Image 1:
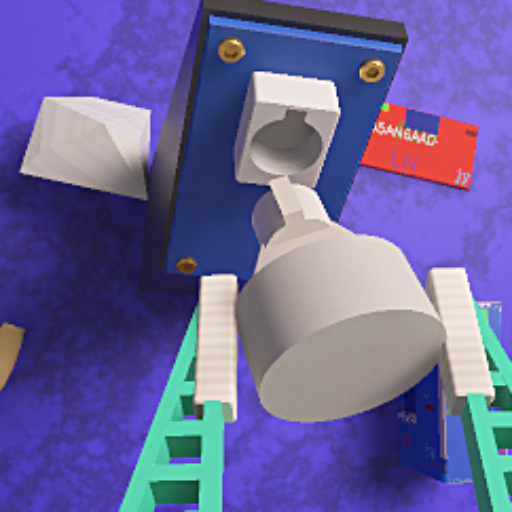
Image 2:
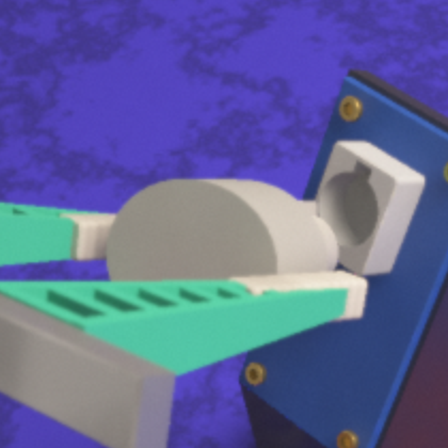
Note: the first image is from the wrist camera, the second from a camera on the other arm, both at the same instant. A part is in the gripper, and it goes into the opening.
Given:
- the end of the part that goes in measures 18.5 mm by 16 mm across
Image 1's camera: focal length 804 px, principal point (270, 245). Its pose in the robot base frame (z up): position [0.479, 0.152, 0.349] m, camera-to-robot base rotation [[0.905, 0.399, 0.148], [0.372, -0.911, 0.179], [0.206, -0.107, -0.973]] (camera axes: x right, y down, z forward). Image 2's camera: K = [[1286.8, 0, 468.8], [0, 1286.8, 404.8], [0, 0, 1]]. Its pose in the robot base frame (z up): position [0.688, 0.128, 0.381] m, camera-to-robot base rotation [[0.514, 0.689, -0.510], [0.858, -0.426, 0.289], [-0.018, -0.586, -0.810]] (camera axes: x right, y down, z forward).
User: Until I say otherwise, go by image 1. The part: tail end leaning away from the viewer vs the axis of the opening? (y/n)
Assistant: No

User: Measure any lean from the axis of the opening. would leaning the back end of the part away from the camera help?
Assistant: yes

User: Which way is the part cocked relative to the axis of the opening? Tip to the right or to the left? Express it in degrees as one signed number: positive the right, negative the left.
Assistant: -11.9

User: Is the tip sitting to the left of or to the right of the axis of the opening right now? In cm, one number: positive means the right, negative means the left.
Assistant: -0.17

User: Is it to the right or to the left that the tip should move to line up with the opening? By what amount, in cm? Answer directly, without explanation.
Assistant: Right, 0.17 cm

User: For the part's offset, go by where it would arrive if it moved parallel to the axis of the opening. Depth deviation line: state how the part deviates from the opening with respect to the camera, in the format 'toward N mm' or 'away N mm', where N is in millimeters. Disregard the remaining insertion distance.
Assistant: away 8.9 mm

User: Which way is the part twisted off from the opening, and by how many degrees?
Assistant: Counterclockwise, 22.4°

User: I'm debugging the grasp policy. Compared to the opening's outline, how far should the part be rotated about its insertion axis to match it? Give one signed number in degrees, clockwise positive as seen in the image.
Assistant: 22.4°
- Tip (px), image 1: (285, 211)
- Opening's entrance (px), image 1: (286, 147)
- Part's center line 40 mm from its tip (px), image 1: (344, 345)
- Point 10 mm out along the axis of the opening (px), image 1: (289, 178)
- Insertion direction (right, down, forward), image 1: [-0.06, -0.74, 0.67]
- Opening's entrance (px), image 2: (348, 209)
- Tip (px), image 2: (306, 250)
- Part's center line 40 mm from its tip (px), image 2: (206, 259)
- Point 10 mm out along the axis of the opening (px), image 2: (319, 210)
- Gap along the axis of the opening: 1.10 cm
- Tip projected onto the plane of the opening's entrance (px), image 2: (338, 247)
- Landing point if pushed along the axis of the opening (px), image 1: (281, 177)
